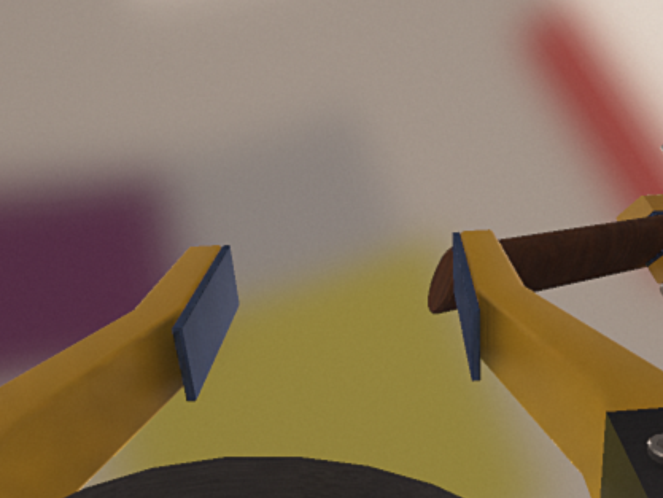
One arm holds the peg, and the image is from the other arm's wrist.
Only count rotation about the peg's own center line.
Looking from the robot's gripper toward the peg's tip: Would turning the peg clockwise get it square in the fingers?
No
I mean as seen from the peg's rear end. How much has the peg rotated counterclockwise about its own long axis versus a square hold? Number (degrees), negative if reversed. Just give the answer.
-15.4
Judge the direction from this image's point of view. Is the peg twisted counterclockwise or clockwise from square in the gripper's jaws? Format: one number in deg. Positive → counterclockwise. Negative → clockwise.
15.4
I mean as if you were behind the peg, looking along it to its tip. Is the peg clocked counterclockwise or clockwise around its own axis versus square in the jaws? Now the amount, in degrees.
Clockwise, 15.4°
